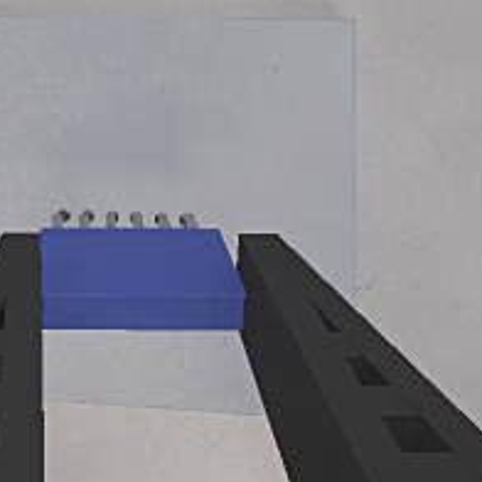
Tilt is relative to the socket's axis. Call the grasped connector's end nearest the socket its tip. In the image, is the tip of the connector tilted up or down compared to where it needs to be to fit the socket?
up

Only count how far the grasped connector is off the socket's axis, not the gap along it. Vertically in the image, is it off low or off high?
High

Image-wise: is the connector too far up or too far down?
Too far up

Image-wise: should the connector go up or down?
Down

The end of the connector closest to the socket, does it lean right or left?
It leans left.

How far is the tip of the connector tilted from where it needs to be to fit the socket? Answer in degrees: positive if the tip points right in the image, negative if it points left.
-7°

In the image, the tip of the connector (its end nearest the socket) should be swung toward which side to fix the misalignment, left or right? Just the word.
right
